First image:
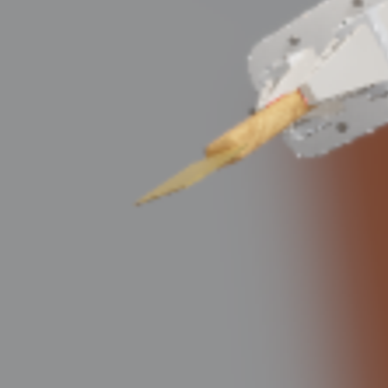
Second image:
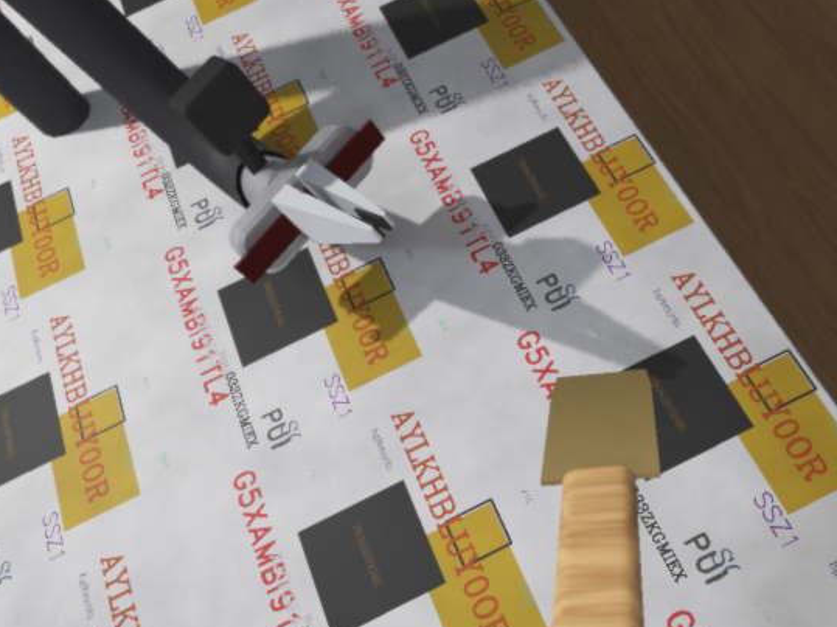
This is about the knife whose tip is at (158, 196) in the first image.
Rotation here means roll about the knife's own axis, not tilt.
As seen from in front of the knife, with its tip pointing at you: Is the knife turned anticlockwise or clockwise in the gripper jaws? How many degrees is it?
Clockwise, 6°
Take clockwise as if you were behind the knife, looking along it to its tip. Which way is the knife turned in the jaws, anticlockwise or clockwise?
Anticlockwise
